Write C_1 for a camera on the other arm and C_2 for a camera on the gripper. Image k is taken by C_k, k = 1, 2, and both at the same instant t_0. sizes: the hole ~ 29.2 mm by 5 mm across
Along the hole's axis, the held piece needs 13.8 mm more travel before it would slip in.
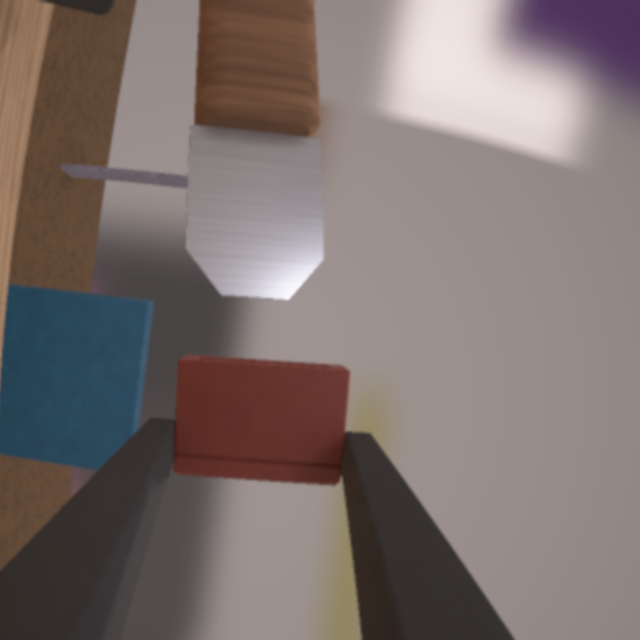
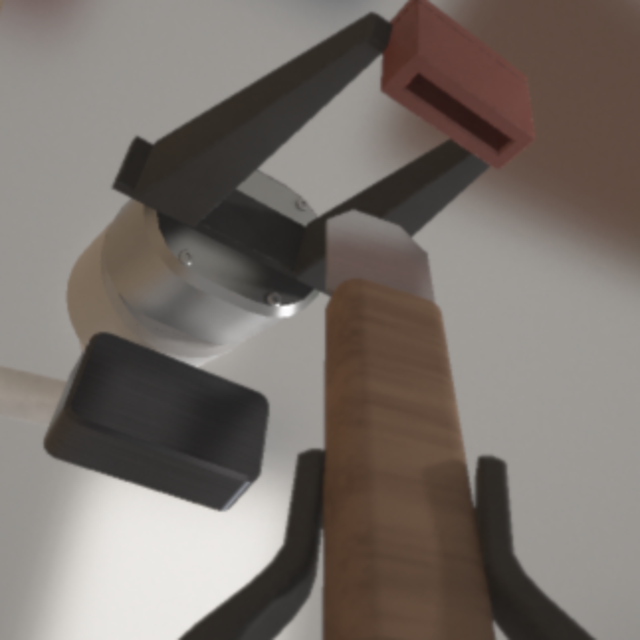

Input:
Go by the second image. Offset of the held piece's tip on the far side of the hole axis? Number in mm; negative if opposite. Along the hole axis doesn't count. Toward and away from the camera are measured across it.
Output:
20
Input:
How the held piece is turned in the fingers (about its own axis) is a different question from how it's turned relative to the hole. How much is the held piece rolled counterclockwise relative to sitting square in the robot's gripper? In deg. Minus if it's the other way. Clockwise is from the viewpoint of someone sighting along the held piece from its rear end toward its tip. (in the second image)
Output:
-24
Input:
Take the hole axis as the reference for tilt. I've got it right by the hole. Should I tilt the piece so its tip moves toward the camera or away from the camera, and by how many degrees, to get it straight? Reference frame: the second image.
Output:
Tip toward the camera, 10°
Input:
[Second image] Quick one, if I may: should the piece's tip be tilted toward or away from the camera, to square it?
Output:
Toward
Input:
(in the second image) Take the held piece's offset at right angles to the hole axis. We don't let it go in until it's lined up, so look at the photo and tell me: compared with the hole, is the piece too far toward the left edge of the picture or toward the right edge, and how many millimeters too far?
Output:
Toward the left edge, 19 mm
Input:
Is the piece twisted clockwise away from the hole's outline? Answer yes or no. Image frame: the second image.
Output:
No
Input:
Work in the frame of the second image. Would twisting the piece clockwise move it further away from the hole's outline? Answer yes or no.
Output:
No
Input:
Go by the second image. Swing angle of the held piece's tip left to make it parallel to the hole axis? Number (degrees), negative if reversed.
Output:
-5
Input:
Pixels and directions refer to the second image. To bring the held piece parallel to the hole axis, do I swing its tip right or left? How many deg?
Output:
right, 5°
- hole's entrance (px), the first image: (264, 362)
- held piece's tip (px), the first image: (254, 297)
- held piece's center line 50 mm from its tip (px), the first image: (256, 58)
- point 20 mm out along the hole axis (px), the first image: (270, 272)
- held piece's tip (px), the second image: (376, 218)
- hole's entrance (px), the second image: (459, 115)
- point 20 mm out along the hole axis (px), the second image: (462, 173)
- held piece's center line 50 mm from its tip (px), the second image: (388, 367)
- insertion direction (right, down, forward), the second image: [0.02, -0.77, 0.64]
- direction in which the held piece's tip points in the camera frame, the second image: [-0.07, -0.64, 0.76]
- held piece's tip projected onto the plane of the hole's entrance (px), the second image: (378, 179)
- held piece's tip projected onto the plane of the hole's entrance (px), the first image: (250, 375)
